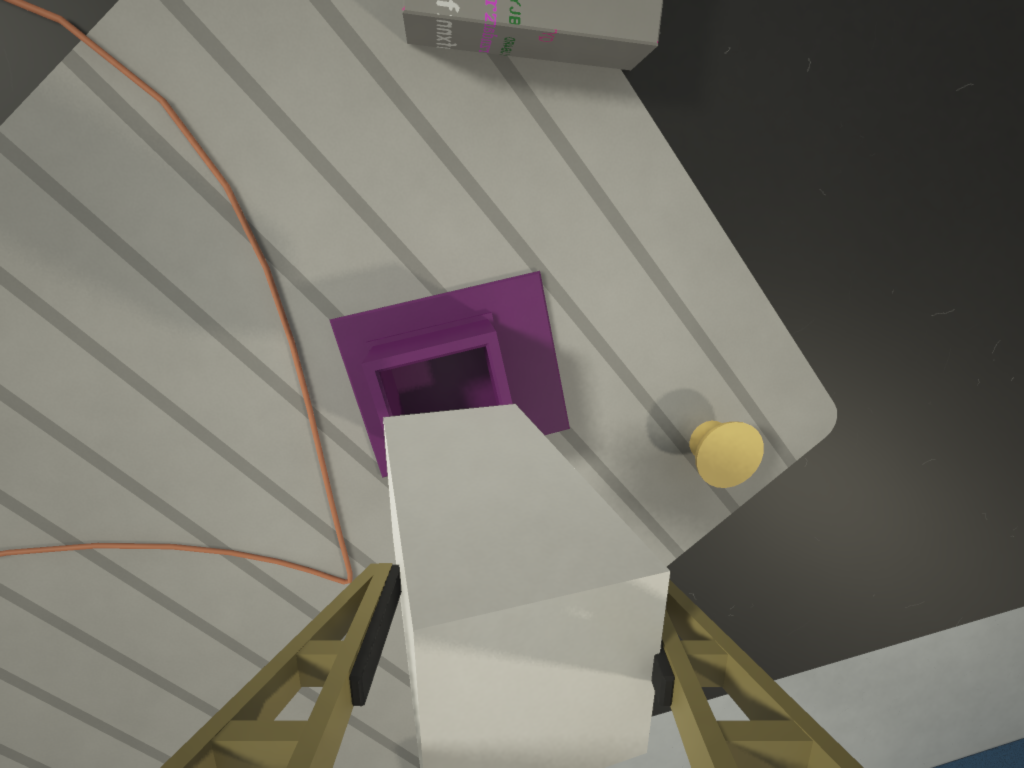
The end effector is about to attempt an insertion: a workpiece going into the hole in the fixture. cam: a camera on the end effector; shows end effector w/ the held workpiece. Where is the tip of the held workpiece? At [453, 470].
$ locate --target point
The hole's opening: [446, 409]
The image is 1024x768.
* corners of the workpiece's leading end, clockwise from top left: [383, 417], [515, 404], [514, 515], [392, 536]
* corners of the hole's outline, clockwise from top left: [378, 372], [486, 346], [509, 443], [409, 469]
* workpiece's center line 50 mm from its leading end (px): [506, 599]
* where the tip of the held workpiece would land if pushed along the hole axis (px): [450, 421]
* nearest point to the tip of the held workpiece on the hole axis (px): [448, 455]
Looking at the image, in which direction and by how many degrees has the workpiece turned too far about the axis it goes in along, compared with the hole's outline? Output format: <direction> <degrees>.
clockwise 12
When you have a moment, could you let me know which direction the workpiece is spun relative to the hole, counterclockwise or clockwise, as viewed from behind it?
Clockwise
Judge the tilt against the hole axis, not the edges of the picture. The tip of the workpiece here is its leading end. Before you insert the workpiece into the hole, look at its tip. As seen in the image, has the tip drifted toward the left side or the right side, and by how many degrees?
The left side, 9 degrees
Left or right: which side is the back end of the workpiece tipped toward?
Right
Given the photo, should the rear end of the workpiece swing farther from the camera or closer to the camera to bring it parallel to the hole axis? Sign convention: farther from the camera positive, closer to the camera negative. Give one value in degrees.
-1
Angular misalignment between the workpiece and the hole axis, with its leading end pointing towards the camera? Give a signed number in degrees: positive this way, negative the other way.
+1
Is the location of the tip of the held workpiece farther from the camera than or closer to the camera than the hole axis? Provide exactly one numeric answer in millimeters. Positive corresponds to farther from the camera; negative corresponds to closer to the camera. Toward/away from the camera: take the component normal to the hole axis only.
+4
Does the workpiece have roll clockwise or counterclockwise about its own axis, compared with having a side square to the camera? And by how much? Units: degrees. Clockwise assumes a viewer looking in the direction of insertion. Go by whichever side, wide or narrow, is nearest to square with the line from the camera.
clockwise, 18°
